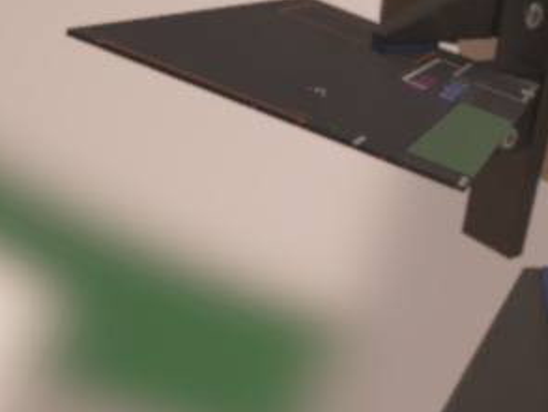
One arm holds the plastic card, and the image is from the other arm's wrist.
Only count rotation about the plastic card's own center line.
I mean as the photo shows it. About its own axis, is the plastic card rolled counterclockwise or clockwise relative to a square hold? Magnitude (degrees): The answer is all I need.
9 deg clockwise
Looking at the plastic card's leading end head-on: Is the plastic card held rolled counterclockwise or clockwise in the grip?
clockwise
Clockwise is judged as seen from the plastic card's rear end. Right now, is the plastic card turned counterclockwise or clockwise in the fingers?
counterclockwise
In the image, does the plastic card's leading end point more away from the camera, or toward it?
toward
